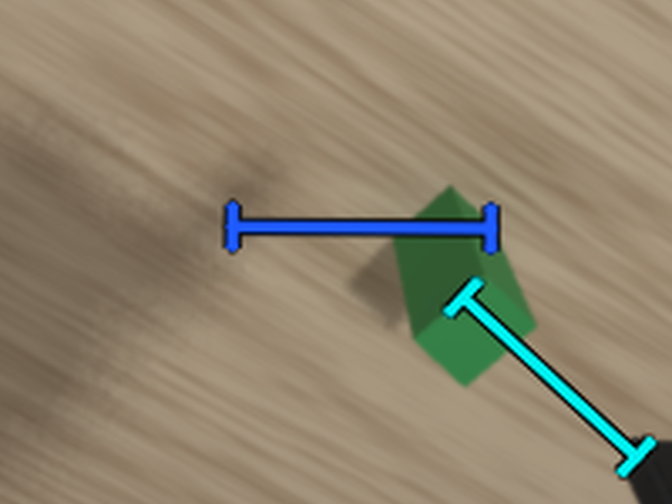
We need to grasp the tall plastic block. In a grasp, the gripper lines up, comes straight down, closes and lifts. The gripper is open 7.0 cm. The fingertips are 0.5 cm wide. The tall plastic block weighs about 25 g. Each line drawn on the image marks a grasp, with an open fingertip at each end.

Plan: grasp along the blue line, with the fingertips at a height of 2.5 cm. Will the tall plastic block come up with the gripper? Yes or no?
No
